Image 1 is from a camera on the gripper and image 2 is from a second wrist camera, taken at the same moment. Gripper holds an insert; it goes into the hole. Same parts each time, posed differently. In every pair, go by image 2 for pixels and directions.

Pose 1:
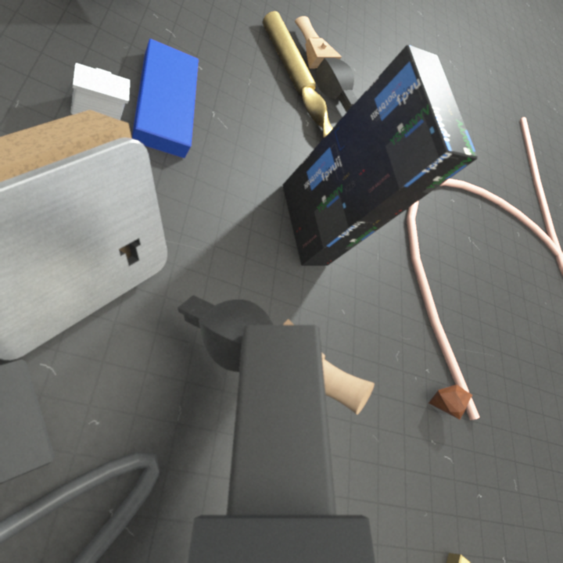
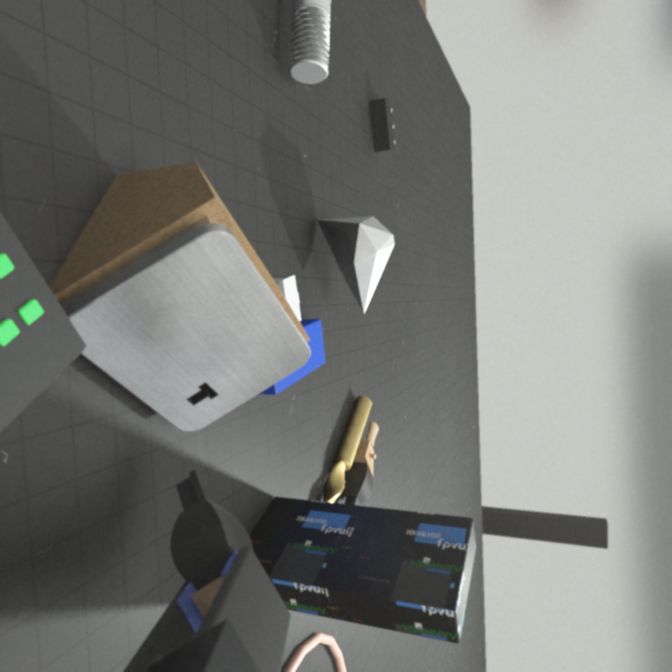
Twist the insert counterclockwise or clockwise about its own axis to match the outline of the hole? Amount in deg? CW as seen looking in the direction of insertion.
0.0 degrees
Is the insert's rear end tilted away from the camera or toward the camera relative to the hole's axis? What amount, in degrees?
away, 4.1 degrees
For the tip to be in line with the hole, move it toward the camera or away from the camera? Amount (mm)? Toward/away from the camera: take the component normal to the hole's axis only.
toward, 3.5 mm
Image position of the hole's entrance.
(201, 395)

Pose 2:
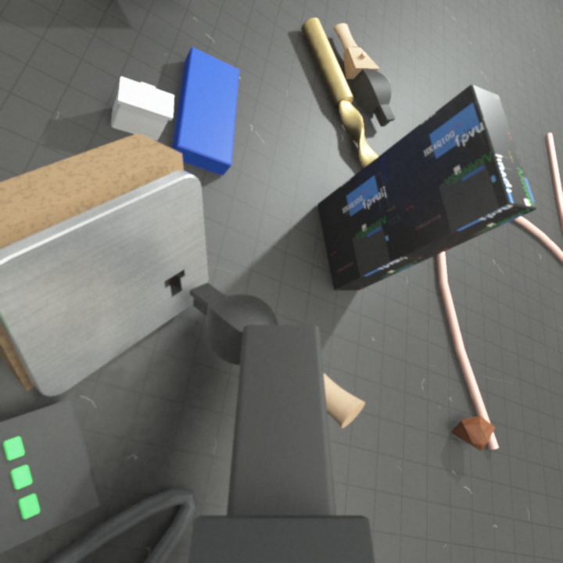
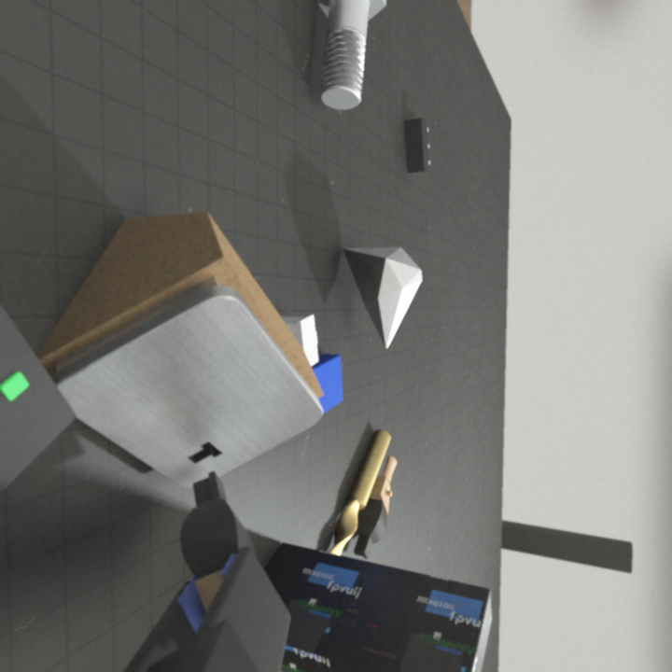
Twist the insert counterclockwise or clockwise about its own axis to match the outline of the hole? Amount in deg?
counterclockwise, 10.9 degrees
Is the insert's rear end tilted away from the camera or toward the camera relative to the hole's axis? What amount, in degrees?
toward, 3.1 degrees
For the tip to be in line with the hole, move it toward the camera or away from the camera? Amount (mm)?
toward, 3.9 mm
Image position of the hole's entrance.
(203, 454)

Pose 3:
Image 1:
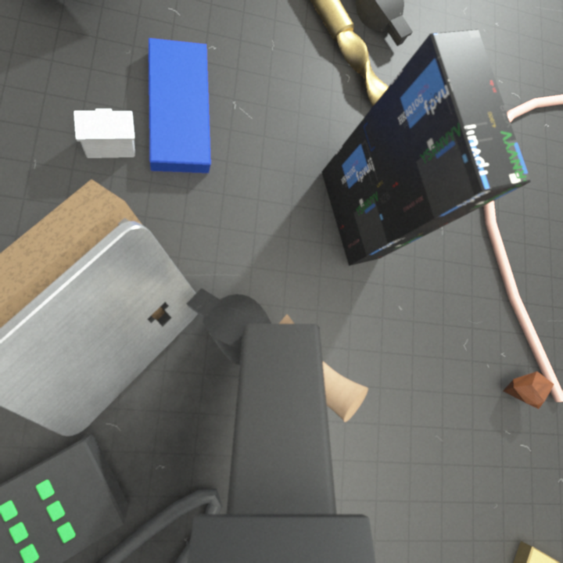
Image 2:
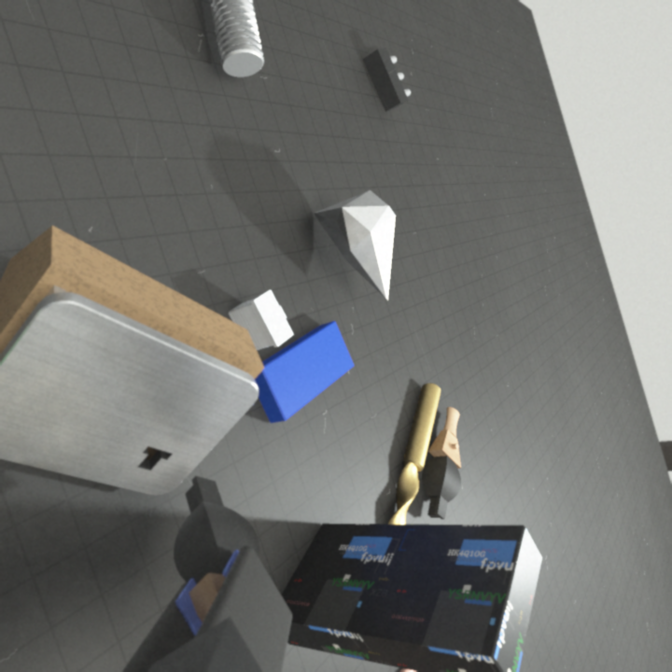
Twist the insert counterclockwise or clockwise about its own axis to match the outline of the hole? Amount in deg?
counterclockwise, 2.5 degrees
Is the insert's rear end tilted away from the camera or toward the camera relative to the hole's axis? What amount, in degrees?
away, 1.1 degrees
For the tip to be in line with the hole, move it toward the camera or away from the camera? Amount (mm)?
toward, 4.7 mm
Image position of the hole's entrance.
(152, 459)
